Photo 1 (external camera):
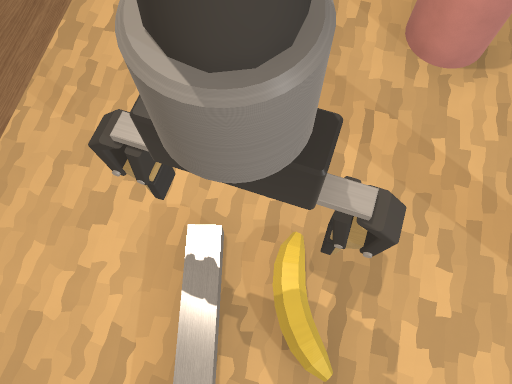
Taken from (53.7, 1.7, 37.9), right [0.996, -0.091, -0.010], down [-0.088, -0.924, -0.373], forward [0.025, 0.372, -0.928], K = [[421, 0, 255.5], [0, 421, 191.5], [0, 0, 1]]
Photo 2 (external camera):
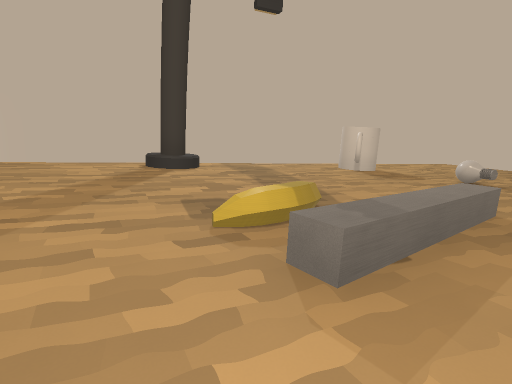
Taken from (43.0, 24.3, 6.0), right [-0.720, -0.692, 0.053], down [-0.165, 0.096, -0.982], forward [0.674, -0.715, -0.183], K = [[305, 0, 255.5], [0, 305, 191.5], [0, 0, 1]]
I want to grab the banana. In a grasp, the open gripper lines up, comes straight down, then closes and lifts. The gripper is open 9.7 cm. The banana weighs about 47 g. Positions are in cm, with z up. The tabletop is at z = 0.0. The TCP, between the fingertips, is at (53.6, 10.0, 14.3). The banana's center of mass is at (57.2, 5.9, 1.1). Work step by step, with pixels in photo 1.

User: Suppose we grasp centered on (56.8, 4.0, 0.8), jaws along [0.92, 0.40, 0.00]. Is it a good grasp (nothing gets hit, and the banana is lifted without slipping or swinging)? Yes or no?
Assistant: Open fingertips: (244, 358) and (343, 299)
Their height above the table: 0.8 cm
Way in: clear.
The fingers overlap it by 1.6 cm from their tips.
Width at the pads: 3.1 cm
Once gripped, the pads press on it about 5° from head-on.
Weight: about 47 g
Center of mass: (296, 303), 1.8 cm horizontally from the middle of where it's gripped
The pads can hold that.
Answer: Yes
